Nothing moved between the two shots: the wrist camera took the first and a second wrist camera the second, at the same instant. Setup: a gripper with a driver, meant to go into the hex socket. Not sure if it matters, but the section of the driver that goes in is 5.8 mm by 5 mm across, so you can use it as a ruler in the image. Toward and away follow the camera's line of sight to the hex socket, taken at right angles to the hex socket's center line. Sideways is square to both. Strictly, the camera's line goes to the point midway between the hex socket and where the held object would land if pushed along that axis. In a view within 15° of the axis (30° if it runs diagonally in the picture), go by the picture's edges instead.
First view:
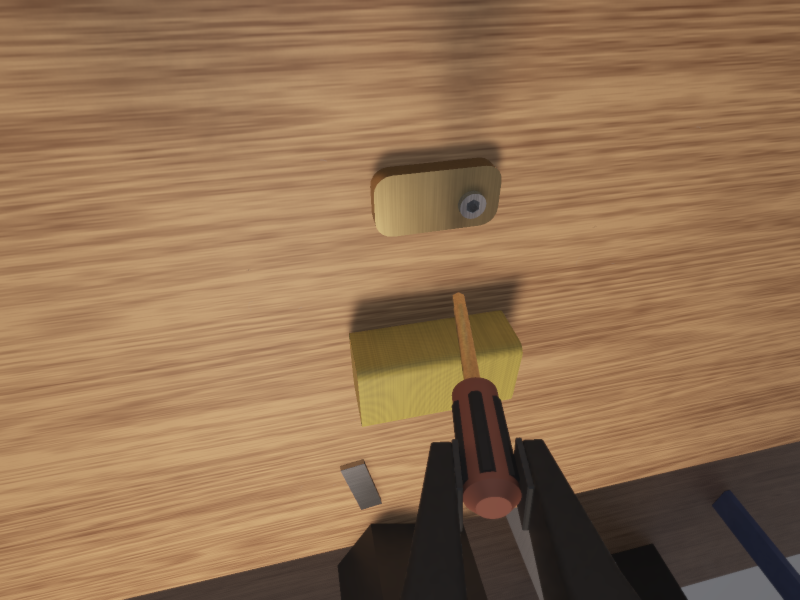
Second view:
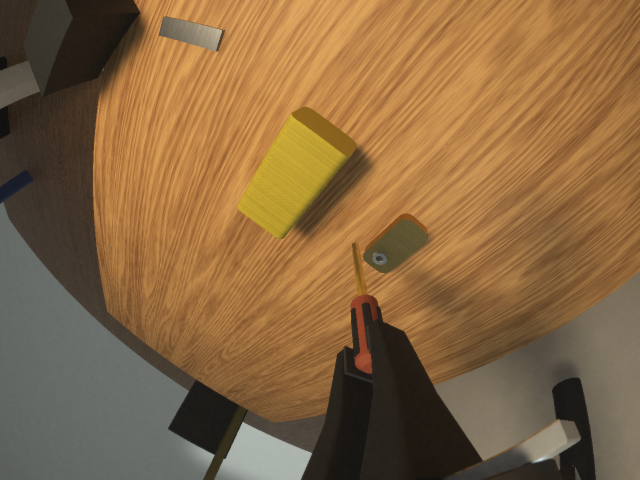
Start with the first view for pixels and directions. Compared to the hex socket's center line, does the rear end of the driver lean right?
no

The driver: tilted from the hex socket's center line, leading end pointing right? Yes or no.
yes

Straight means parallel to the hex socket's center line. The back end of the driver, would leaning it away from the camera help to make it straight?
Yes

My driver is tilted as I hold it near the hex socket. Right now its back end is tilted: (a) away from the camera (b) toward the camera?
b

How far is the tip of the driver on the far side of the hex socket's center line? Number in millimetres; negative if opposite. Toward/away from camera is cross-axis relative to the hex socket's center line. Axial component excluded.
21

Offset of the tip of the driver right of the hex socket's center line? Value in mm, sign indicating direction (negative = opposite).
-26

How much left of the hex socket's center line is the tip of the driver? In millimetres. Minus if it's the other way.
26
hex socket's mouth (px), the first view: x=473, y=206
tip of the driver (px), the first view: x=458, y=297
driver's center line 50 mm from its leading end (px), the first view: x=470, y=369
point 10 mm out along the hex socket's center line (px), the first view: x=481, y=217
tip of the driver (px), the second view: x=354, y=245
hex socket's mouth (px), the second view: x=379, y=259
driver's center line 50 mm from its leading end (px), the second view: x=362, y=290
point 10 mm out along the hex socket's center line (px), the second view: x=378, y=266
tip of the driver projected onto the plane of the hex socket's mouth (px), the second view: x=360, y=227
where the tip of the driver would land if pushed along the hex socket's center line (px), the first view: x=442, y=267

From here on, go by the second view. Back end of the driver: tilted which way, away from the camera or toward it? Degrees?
Toward the camera, 8.0°

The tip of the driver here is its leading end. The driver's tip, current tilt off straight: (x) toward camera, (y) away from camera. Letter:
y
